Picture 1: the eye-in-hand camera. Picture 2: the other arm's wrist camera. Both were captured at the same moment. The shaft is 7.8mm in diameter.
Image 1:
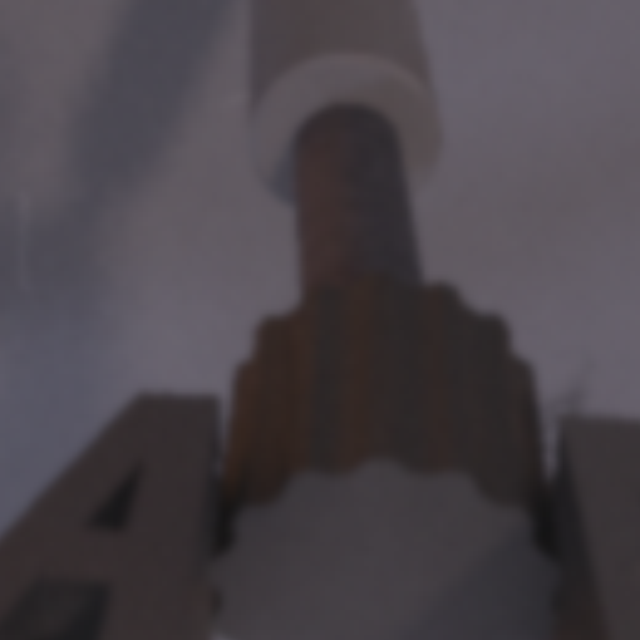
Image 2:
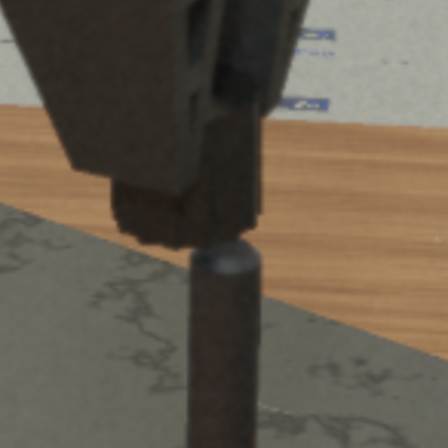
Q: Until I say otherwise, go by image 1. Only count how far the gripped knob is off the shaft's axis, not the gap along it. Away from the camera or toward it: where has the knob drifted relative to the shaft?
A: Toward it

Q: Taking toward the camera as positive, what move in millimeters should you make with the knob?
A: -4.6 mm

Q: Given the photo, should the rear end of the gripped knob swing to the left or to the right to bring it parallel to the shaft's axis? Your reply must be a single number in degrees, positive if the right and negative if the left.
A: 4

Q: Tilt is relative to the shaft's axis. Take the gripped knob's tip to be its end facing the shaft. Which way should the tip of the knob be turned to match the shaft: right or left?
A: Left
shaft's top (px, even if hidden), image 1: [378, 433]
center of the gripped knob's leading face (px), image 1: [383, 399]
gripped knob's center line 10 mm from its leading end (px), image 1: [384, 530]
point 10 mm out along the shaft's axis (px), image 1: [392, 562]
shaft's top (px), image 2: [226, 248]
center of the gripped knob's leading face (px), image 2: [187, 214]
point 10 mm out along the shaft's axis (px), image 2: [228, 161]
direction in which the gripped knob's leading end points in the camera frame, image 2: [-0.02, 0.87, 0.49]
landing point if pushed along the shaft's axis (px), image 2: [186, 239]
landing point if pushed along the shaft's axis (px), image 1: [379, 365]
